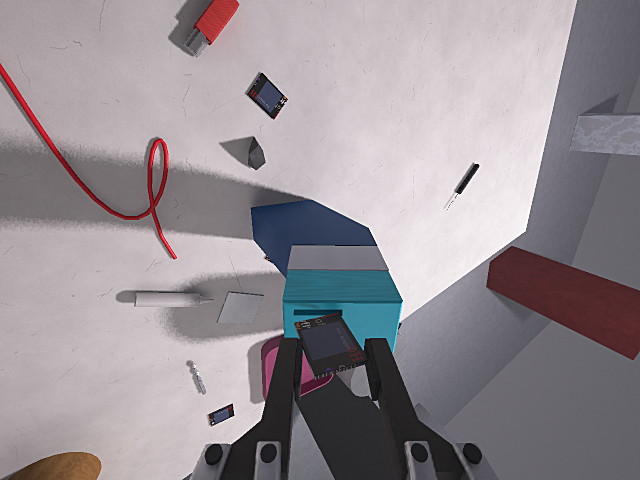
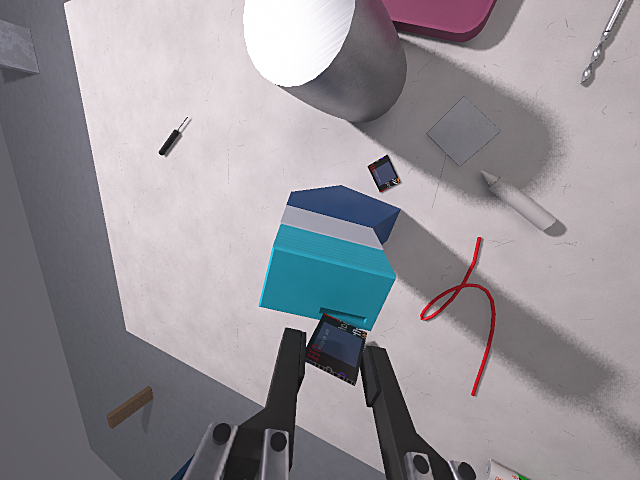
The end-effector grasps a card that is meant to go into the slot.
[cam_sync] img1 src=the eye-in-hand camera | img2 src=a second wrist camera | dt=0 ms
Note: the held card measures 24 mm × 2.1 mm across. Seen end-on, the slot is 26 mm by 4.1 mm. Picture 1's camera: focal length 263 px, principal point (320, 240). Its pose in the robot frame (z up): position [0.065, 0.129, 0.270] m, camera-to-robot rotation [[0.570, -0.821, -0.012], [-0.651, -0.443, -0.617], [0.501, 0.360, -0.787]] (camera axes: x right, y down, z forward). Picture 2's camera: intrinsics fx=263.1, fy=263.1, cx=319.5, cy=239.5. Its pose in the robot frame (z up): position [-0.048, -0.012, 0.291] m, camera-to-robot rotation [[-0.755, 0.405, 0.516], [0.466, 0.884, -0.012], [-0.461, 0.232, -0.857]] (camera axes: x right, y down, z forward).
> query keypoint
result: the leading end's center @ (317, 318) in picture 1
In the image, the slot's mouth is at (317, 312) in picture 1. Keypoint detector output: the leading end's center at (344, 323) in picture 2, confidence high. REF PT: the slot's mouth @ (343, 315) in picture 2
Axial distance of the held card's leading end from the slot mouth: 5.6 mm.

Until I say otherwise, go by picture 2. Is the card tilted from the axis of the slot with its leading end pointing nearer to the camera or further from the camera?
Further

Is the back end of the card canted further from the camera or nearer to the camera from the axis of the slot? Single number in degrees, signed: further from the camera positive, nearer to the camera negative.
-8

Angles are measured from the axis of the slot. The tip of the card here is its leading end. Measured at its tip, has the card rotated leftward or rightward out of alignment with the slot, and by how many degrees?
Rightward, 17°

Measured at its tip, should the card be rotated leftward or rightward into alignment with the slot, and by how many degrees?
Leftward, 17°
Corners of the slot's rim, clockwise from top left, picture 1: (293, 309), (342, 309), (342, 315), (293, 315)
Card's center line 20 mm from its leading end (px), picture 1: (331, 347)
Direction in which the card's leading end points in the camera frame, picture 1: [-0.33, -0.38, 0.86]
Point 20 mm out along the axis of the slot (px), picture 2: (347, 344)
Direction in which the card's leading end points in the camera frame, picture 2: [0.30, -0.31, 0.90]
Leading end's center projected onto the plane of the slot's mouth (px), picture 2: (343, 316)
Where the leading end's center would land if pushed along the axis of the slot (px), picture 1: (317, 311)
